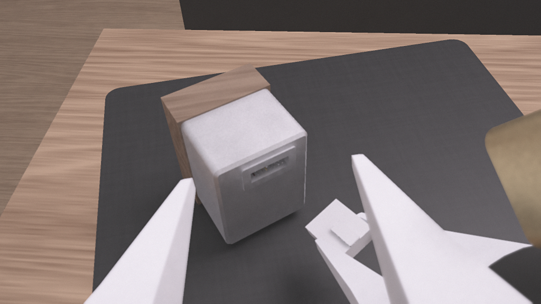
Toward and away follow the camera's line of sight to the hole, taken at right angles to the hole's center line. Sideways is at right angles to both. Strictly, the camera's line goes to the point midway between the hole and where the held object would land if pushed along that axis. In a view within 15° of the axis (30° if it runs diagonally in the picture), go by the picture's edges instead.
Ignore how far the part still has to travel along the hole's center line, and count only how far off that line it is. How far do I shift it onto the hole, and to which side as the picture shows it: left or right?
7 mm to the left
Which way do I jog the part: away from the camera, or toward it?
toward
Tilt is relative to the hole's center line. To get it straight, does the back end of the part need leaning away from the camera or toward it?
Away from the camera
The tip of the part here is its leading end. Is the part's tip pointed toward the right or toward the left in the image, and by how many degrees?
Toward the left, 8°
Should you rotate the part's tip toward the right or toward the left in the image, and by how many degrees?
Toward the right, 8°
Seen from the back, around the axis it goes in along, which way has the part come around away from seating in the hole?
Counterclockwise
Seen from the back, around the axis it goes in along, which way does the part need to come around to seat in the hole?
Clockwise
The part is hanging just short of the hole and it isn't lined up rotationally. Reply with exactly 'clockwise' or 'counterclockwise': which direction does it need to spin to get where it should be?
clockwise
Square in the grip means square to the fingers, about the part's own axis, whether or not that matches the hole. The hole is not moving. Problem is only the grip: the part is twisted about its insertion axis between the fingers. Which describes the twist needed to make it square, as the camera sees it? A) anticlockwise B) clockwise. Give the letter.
B
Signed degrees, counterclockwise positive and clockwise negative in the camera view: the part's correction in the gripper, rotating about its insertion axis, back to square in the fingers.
-16°
